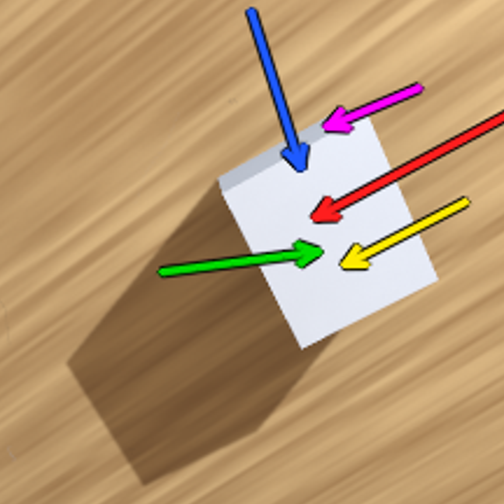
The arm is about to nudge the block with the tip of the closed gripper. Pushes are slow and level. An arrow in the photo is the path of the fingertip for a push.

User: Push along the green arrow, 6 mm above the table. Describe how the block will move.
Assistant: It slides, and turns counterclockwise by about 40° (seen from above).

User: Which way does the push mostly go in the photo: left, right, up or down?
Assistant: right

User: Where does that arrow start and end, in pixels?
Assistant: From [162, 272] to [317, 251]
